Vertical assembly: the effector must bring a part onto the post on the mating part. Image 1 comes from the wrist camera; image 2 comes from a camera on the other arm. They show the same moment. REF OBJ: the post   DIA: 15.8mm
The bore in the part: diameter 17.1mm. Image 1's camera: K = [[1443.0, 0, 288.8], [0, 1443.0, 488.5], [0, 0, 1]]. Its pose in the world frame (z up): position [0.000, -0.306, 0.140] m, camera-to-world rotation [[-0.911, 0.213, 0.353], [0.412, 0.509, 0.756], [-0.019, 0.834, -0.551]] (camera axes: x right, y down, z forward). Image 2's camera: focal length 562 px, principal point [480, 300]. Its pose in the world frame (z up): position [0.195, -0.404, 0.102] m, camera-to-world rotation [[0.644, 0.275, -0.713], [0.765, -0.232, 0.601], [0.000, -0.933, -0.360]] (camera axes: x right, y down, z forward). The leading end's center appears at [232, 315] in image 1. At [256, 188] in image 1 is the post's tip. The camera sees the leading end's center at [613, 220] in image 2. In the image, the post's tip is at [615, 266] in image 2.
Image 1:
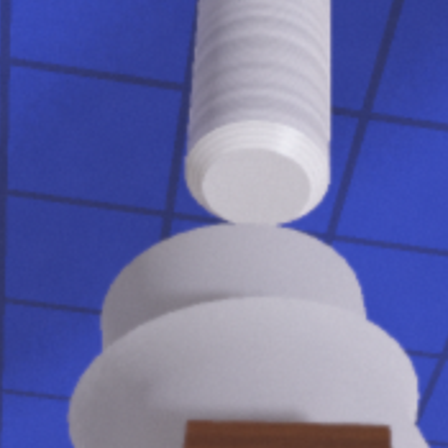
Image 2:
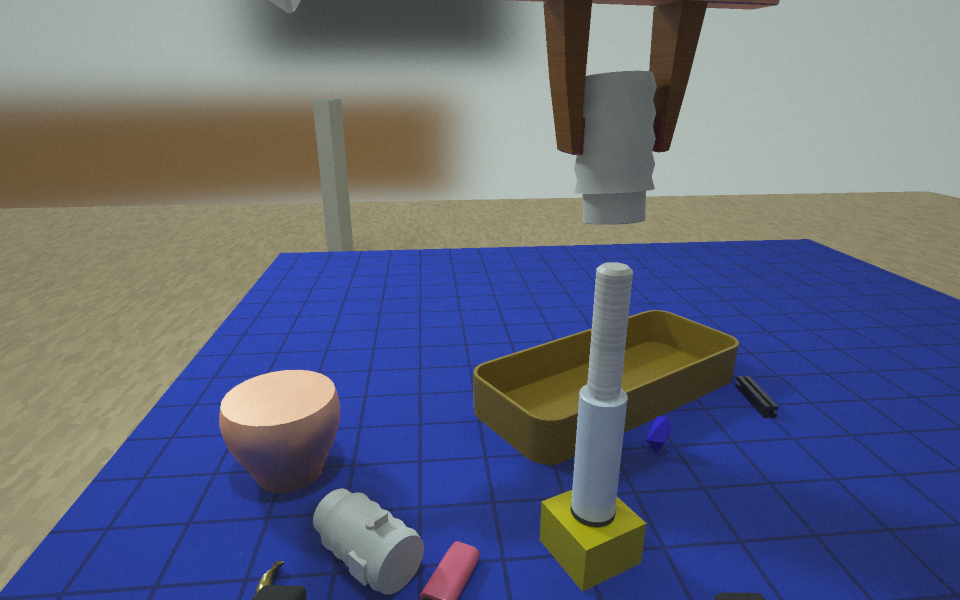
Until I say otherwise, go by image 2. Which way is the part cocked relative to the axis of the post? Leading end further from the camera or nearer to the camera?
Nearer

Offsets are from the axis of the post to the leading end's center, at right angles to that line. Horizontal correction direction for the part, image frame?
right

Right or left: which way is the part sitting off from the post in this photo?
left

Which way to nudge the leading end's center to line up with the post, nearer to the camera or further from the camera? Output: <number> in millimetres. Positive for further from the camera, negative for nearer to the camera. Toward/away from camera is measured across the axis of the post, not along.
3

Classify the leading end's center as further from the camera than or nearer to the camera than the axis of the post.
Nearer
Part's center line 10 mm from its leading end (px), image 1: [242, 394]
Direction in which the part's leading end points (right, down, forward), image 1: [-0.11, -0.81, 0.57]
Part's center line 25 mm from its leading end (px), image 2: [613, 160]
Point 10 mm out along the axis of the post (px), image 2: [617, 244]
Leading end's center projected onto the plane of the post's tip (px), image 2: [609, 267]
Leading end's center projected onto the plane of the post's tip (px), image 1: [240, 165]
